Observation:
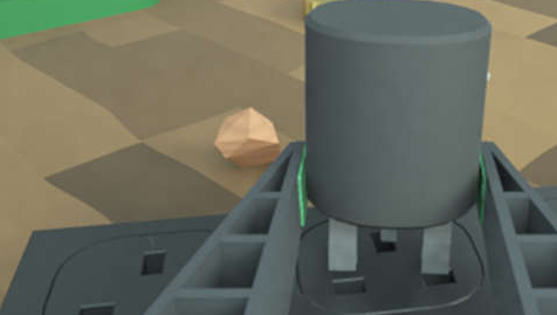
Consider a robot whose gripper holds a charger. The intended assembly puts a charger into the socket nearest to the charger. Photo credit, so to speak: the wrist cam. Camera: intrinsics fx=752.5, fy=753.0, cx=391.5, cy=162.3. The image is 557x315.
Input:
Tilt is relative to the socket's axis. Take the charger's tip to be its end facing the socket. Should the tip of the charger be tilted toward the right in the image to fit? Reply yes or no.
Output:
yes
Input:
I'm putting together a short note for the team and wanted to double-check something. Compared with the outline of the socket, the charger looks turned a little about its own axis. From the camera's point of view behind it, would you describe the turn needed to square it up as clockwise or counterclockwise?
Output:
Counterclockwise
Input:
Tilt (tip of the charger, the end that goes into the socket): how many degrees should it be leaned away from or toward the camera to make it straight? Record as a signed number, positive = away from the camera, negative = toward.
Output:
6.5°
